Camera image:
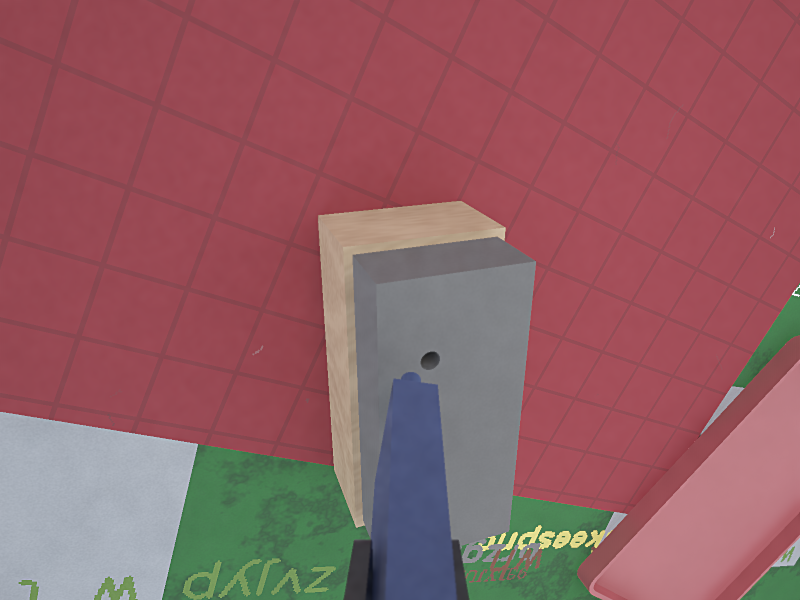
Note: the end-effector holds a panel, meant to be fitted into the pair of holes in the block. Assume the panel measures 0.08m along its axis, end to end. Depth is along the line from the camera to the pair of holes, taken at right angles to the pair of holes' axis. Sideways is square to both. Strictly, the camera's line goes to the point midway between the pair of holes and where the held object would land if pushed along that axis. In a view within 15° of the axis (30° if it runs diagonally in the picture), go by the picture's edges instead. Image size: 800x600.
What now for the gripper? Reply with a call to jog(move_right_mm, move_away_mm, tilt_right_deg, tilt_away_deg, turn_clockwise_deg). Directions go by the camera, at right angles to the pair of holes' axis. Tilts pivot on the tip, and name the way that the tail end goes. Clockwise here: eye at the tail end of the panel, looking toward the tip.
jog(8.1, 5.1, 18, 10, -9)
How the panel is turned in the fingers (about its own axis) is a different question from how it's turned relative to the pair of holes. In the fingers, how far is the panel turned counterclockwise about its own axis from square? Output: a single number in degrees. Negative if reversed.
-9
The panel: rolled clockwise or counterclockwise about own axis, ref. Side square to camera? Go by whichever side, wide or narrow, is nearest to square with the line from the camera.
clockwise
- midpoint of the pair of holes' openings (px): (429, 388)
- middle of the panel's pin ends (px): (405, 408)
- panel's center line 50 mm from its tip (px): (404, 572)
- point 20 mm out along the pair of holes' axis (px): (461, 432)
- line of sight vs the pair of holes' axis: 40 degrees
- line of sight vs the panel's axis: 35 degrees
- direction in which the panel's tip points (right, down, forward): [0.00, -0.42, 0.91]
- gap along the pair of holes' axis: 7 mm
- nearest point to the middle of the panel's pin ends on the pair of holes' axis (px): (439, 402)
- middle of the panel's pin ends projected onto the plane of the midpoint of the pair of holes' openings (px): (396, 393)
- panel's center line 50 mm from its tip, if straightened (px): (499, 559)
